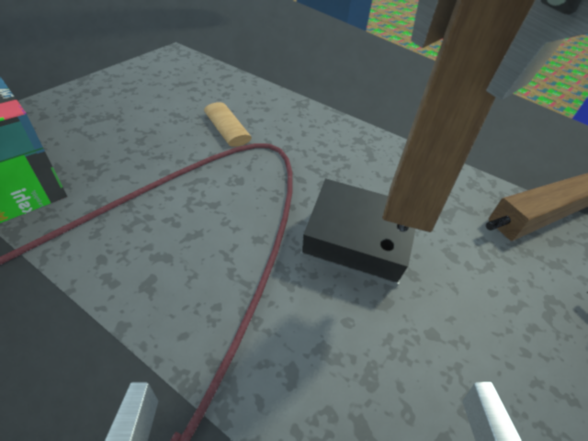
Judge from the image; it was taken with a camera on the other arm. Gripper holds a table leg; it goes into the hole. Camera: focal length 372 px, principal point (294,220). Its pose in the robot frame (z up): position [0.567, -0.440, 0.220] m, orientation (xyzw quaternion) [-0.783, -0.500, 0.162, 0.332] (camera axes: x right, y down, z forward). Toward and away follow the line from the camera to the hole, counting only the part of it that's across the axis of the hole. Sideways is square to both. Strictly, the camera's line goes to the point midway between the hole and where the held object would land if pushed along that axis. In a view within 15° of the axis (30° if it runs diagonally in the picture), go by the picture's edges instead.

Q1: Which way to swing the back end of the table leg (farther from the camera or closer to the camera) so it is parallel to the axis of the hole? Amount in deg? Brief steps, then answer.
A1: Tip at (402,227)
50 mm back along its center line: (432,154)
If it were straight, that would be at (437,157)
The difference has a component of 1.1 px farther from the camera
At about 1.89 px/mm, that's 1.1 / 1.89 = 0.6 mm
Its back end leans asin(0.6 / 50) = 1° that way, so its tip points closer to the camera
Answer: Closer, 1 deg
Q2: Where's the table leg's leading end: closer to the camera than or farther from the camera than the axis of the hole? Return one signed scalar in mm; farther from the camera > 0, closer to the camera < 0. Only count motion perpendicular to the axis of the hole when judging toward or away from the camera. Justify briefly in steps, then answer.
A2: Tip at (402,227), hole at (387,244)
Gap along the axis ≈ 22.5 mm
Pushed straight in, it lands at (391,249)
Its miss has a component of 2.2 px closer to the camera
Scale that way ≈ 1.56 px/mm
Offset = 2.2 / 1.56 = 1.4 mm
Answer: -1.4
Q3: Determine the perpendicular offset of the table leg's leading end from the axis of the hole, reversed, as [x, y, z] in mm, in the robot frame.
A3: [-3.2, -0.6, 0.4]
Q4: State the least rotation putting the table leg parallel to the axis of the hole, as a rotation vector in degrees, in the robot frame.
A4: [-1, 2, 0]
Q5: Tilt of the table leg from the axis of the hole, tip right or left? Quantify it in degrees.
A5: Right, 2 deg
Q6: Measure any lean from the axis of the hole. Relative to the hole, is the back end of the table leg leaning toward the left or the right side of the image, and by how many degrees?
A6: Toward the left side, 2 degrees
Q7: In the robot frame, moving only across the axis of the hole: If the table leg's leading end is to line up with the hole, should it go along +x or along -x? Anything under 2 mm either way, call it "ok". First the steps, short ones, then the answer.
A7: Move right ≈ -3.0 mm, along [0.82, 0.57, -0.03]
Move farther from the camera ≈ 1.4 mm, along [-0.55, 0.81, 0.19]
x: -3.0 × 0.82 + 1.4 × -0.55 = -3.2 mm
Answer: -x
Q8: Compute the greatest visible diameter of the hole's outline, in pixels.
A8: 14 px
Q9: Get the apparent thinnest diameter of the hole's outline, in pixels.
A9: 12 px
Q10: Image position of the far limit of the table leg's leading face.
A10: (404,223)
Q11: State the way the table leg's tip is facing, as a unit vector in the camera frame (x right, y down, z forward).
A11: [0.01, 0.57, 0.82]
